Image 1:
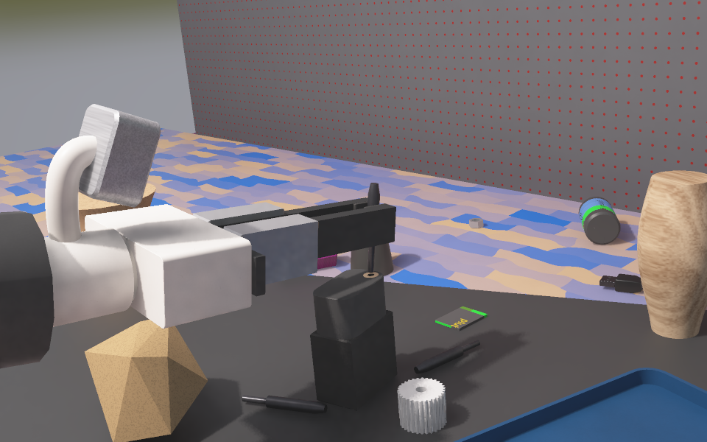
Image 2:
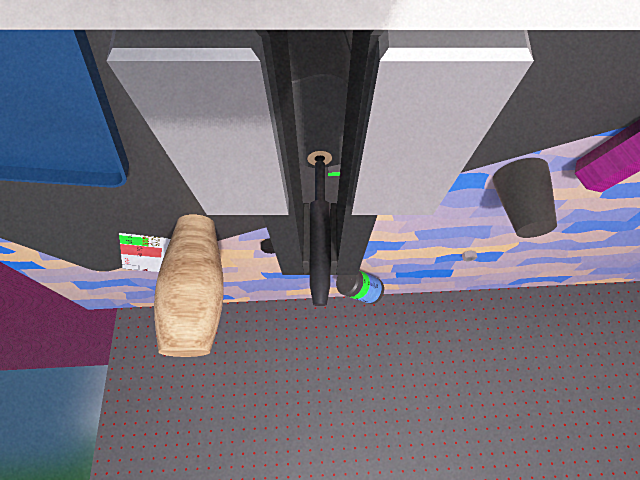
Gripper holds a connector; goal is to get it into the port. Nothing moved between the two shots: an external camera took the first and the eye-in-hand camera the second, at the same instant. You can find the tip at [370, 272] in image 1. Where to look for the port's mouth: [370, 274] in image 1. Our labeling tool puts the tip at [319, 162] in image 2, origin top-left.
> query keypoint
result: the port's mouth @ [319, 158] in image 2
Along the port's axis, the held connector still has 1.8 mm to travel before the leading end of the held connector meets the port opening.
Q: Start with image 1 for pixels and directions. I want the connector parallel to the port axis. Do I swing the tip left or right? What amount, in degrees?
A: 7° right
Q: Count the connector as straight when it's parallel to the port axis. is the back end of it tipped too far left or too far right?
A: right
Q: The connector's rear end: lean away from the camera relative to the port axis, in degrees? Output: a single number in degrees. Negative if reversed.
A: 2
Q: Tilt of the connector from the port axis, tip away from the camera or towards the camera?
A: Towards
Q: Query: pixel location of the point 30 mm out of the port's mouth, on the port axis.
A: [367, 229]
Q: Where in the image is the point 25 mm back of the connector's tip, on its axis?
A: [372, 233]
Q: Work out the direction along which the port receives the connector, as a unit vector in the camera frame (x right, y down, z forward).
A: [0.08, 0.95, 0.29]
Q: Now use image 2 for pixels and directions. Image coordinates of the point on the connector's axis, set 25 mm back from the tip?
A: [319, 221]
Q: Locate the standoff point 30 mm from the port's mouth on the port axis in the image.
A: [323, 225]
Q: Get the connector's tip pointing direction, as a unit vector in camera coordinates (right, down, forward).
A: [0.00, -0.95, 0.33]
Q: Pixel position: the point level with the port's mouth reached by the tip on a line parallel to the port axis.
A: [319, 158]
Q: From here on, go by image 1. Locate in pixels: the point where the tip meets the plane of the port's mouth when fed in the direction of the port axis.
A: [370, 274]
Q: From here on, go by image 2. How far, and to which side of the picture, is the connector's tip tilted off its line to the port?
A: 3° to the right
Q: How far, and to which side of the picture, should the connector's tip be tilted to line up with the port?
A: 3° to the left
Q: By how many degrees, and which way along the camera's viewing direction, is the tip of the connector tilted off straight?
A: 6° toward the camera
